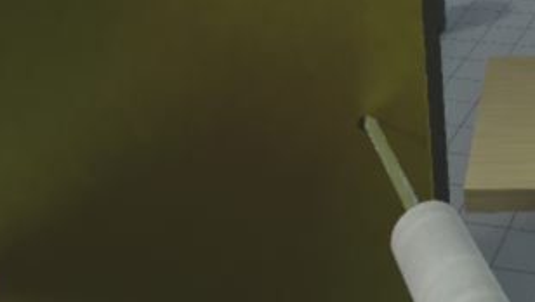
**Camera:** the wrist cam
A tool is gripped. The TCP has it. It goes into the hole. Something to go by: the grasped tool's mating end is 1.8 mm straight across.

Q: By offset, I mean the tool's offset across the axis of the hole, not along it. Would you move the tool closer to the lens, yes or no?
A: No
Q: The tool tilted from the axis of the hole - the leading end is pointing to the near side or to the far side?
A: far side
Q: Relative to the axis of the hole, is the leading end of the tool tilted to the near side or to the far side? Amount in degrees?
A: 4° to the far side
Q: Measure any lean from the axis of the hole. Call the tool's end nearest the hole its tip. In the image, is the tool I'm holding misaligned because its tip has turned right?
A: No
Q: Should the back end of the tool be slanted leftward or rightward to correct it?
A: It should be slanted leftward.
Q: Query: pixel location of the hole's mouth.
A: [365, 123]
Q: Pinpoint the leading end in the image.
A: [366, 116]
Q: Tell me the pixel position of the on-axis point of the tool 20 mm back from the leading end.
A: [398, 178]
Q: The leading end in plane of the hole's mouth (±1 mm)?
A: yes
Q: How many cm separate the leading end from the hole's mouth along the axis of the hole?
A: 0.02 cm
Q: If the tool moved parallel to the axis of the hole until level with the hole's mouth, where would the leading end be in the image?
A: [367, 115]
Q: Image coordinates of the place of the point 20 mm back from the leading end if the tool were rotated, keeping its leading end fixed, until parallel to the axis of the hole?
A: [358, 189]
